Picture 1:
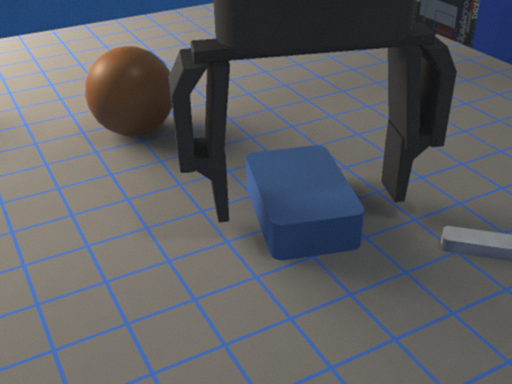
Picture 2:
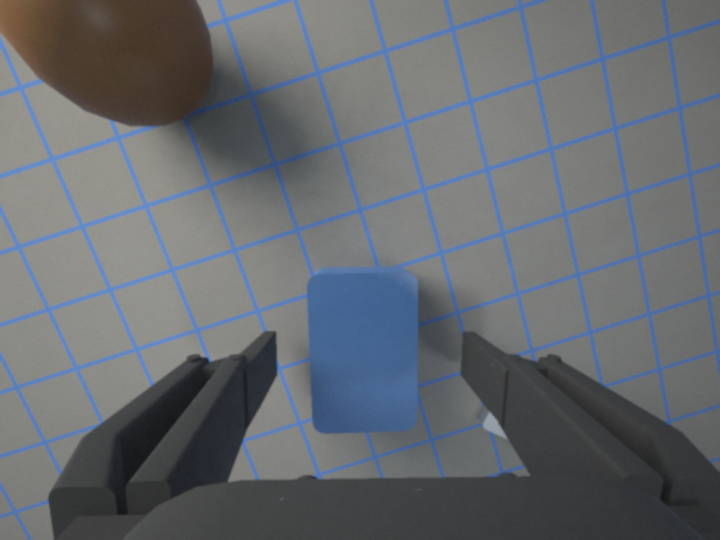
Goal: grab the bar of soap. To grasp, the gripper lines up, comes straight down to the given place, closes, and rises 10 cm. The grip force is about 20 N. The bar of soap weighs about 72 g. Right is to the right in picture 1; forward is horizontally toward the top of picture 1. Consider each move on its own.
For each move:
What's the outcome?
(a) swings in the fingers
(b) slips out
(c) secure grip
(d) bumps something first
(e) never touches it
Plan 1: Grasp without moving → c
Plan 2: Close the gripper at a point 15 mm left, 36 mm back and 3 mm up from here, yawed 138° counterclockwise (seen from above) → b
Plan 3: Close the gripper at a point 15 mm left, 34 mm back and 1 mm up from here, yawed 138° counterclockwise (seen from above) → b
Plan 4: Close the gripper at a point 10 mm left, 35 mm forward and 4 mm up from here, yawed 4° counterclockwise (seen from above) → c
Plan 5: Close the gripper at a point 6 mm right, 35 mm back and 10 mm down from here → c
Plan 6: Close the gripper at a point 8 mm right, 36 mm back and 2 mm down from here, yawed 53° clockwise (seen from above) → d
